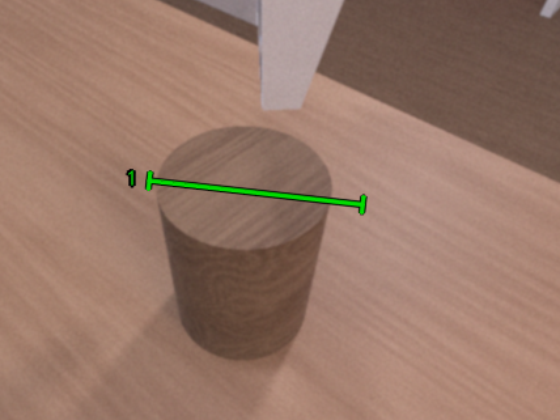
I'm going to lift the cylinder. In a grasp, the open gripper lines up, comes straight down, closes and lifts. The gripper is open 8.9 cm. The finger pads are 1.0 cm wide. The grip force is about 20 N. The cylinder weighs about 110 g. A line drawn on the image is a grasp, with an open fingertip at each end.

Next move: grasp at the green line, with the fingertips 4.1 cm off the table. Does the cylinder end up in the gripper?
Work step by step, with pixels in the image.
Open fingertips: (149, 180) and (362, 204)
Way in: clear.
The fingers overlap it by 3.3 cm from their tips.
They meet a corner or a slope.
That's too steep for friction to hold.
Answer: No.
